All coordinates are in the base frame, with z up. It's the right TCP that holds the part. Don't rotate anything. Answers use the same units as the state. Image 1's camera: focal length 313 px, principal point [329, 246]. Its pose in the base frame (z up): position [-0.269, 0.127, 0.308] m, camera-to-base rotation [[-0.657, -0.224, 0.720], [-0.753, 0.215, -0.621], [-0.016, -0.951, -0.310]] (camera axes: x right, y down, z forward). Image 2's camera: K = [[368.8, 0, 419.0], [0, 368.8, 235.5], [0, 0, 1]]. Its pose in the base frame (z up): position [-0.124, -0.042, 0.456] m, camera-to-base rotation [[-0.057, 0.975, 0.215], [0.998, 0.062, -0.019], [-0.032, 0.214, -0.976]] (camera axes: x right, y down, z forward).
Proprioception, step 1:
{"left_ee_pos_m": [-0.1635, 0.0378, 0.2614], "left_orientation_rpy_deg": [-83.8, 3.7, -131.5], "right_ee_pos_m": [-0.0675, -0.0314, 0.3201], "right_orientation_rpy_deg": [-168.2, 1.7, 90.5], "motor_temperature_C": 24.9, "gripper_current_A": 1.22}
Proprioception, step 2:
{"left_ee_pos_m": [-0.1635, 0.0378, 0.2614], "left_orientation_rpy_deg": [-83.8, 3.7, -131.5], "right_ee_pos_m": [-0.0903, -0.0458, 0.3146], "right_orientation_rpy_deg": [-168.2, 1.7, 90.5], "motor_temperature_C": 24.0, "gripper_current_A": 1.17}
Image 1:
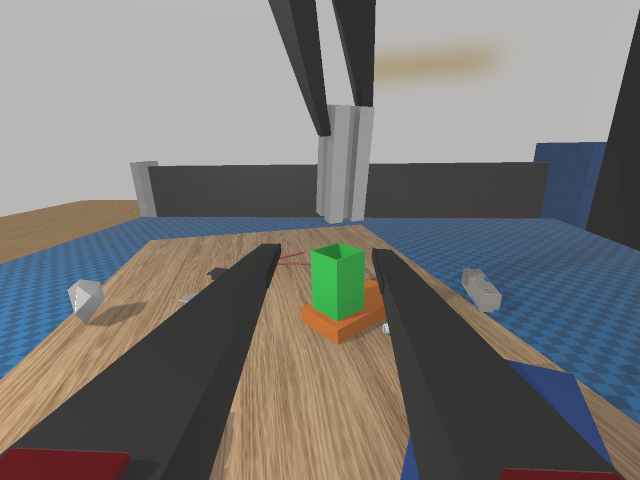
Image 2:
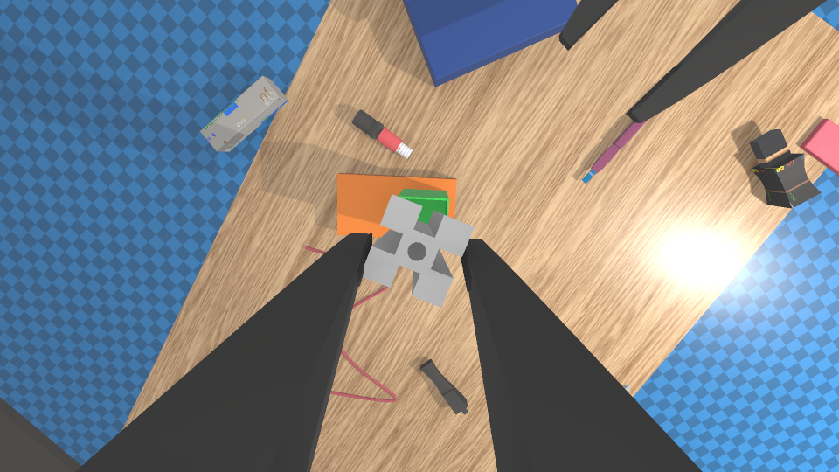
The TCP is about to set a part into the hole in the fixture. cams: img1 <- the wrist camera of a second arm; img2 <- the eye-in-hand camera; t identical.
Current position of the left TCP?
[-0.1635, 0.0378, 0.2614]
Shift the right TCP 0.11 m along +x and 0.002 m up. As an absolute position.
[0.0197, -0.0458, 0.3166]
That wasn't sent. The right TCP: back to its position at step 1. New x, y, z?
[-0.0675, -0.0314, 0.3201]
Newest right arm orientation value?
[-168.2, 1.7, 90.5]
